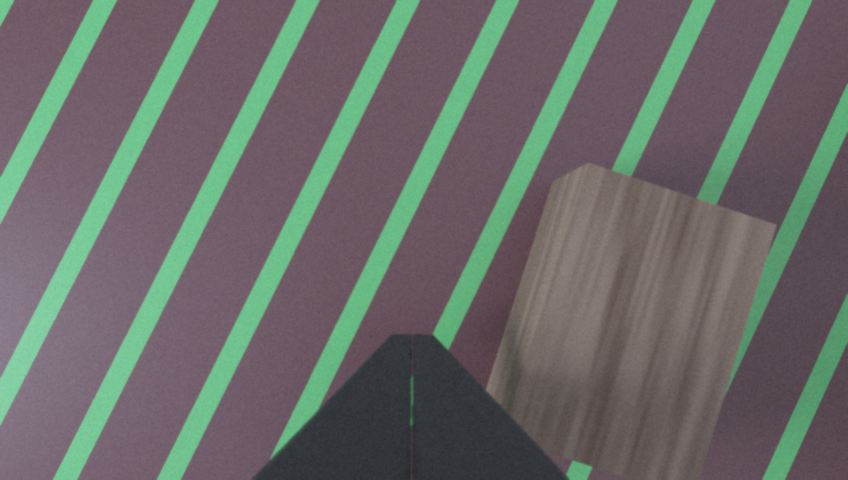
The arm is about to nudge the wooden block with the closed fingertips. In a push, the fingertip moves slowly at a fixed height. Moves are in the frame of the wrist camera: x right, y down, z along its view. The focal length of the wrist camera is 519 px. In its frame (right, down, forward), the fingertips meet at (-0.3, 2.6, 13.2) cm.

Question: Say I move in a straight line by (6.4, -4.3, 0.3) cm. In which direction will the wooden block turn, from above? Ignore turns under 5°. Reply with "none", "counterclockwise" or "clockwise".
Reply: clockwise

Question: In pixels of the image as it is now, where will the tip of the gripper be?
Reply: (659, 173)

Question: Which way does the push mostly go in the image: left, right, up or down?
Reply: right

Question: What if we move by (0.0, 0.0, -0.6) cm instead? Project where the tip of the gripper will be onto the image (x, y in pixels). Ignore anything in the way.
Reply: (412, 345)
